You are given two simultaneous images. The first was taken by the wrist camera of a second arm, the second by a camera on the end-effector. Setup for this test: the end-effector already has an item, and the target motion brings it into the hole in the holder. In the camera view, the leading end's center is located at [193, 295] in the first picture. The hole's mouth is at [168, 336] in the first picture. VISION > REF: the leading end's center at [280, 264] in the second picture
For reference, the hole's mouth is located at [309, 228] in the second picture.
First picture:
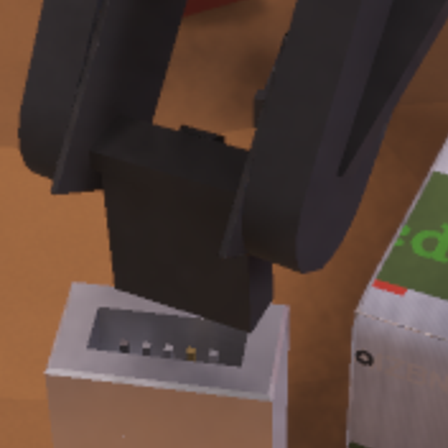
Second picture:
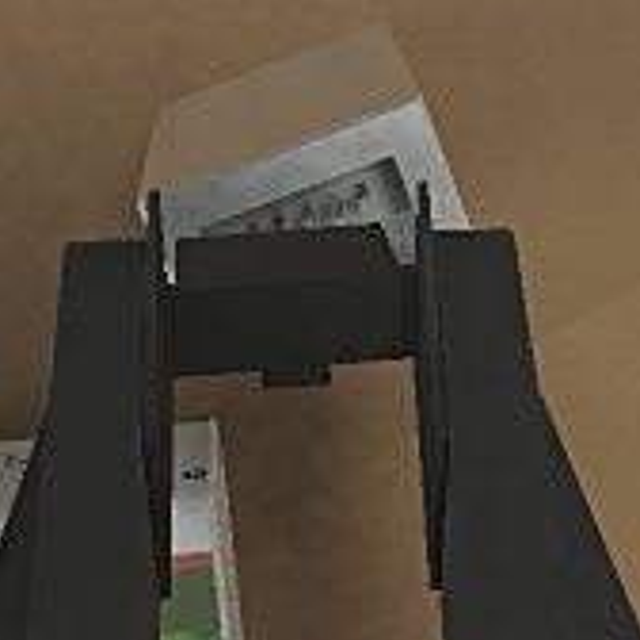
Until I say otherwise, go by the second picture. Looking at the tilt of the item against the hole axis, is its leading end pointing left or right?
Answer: Left

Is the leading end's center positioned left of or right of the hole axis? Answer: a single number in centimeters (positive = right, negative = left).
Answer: -0.2

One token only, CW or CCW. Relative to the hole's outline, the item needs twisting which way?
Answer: CCW

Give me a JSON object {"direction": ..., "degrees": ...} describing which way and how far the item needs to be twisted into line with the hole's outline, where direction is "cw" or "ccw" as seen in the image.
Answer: {"direction": "ccw", "degrees": 17}

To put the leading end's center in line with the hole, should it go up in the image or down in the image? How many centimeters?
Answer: 0.1 cm up

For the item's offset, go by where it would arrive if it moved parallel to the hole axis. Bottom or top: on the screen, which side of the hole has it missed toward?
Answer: bottom

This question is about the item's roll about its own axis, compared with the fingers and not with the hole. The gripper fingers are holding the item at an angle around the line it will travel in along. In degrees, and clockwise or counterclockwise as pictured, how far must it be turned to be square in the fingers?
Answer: 2 degrees, clockwise
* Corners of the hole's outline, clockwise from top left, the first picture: [98, 306], [250, 323], [241, 367], [86, 348]
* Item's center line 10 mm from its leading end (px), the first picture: [187, 210]
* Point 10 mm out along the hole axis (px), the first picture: [164, 254]
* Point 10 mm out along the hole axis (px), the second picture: [314, 263]
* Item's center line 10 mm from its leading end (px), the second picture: [287, 300]
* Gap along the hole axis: 0.5 cm
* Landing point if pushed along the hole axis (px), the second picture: [279, 247]
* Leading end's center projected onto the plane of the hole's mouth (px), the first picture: [194, 335]
